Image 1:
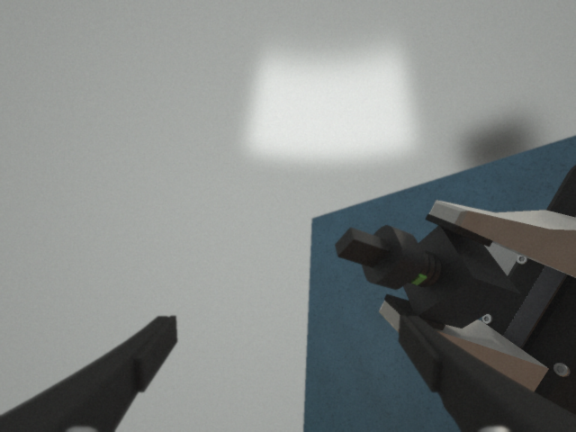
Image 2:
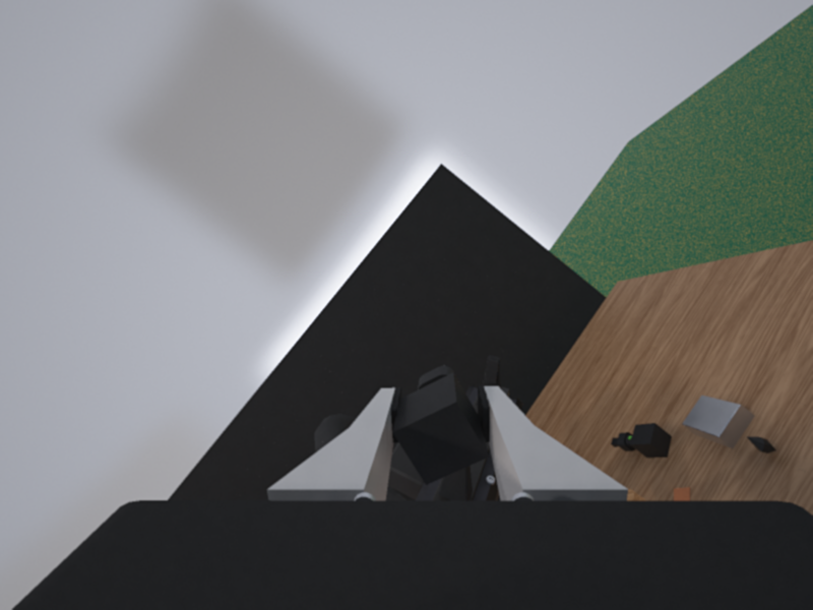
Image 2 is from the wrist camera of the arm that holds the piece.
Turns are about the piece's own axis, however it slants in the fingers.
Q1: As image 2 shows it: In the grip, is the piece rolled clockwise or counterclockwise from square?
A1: counterclockwise
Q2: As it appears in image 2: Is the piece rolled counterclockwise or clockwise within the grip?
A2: counterclockwise
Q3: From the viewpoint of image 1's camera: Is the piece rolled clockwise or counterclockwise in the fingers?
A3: clockwise
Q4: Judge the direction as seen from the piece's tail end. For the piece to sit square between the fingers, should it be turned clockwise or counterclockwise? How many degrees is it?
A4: clockwise, 27°
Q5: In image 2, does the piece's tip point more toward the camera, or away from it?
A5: away
